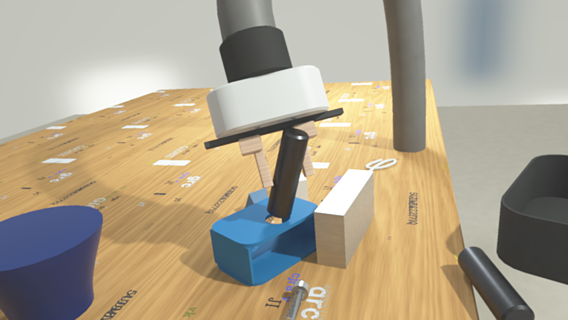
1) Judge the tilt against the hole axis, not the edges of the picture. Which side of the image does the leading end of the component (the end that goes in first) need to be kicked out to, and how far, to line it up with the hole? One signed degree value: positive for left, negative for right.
-16°
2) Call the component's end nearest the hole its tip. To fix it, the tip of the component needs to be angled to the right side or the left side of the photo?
It needs to be angled to the right side.
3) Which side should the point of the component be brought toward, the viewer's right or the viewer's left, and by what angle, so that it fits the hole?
The viewer's right, 16°
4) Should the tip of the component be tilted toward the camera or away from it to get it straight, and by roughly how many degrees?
Toward the camera, 5°
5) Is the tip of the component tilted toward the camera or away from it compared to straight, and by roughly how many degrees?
Away from the camera, 5°
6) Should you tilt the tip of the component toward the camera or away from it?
toward
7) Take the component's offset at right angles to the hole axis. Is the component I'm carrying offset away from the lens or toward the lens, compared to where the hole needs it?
It's offset toward the lens.
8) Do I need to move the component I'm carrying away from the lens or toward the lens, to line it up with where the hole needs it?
I need to move it away from the lens.
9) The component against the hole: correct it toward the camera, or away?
away
